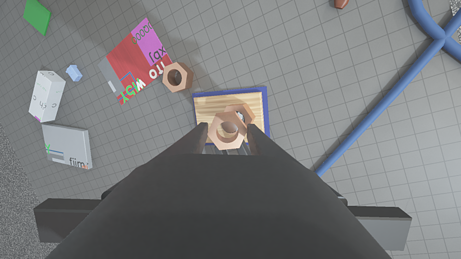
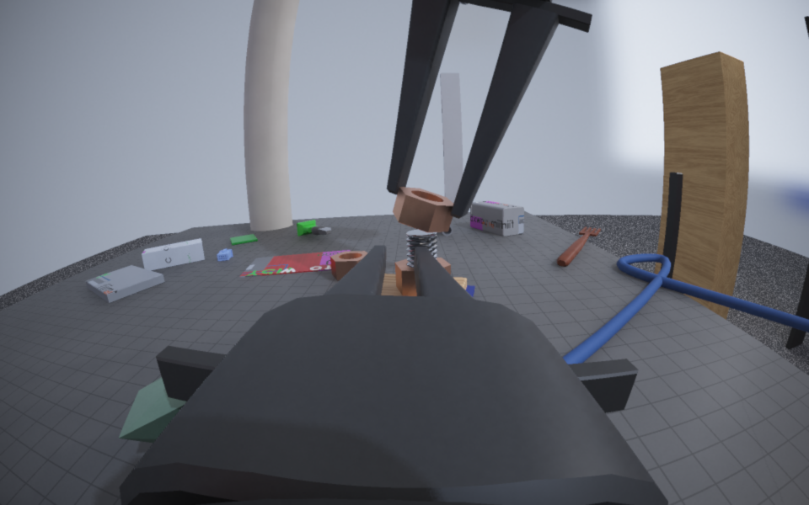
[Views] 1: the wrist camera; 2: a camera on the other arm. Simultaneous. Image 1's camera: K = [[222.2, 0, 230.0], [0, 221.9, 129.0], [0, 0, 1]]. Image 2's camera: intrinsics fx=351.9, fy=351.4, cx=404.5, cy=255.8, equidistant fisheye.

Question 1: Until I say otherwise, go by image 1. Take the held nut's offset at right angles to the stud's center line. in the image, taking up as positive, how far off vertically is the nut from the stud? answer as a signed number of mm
-2 mm
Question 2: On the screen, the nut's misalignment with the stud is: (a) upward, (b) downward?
(b) downward
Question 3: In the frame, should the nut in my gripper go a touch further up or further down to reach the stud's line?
up
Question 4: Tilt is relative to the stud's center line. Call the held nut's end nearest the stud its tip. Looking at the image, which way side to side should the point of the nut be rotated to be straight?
Right
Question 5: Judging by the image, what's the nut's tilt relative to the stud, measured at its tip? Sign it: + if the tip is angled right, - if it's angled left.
-19°
